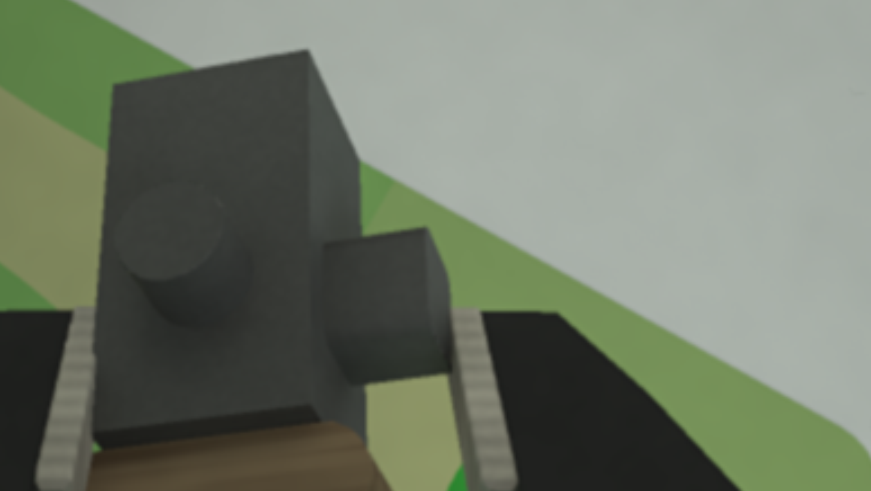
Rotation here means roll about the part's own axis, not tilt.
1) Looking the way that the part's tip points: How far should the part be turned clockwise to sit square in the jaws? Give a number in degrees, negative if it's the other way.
16.9
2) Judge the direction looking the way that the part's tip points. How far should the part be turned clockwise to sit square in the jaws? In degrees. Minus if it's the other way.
16.9
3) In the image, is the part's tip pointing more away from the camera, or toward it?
Away
